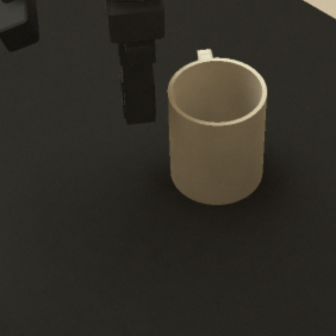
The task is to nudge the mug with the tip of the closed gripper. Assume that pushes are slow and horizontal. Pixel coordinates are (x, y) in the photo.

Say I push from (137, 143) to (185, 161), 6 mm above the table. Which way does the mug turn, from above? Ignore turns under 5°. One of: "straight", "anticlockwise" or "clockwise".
anticlockwise

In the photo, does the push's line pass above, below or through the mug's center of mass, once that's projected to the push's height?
Below it

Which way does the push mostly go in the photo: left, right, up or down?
right
